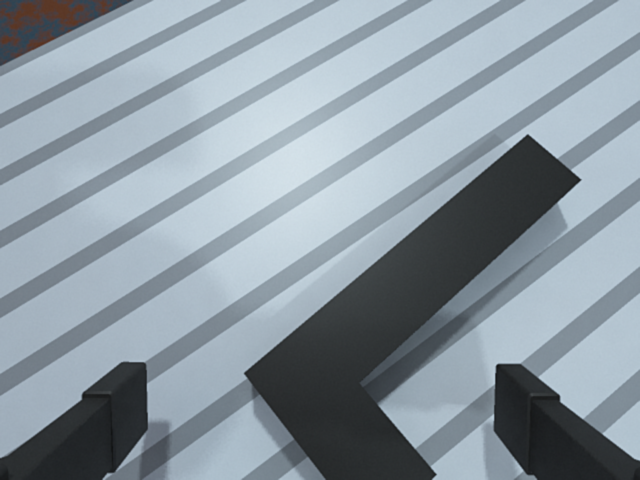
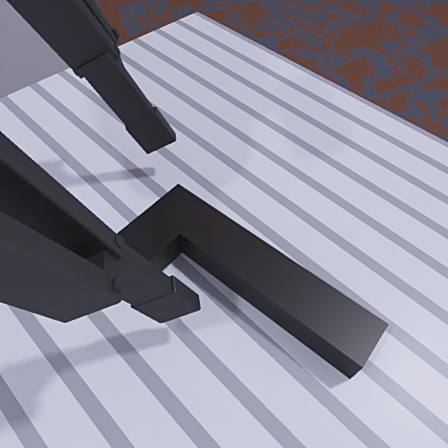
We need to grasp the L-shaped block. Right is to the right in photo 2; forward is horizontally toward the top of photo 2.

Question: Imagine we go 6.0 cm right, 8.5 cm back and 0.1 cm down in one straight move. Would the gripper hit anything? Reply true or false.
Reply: true
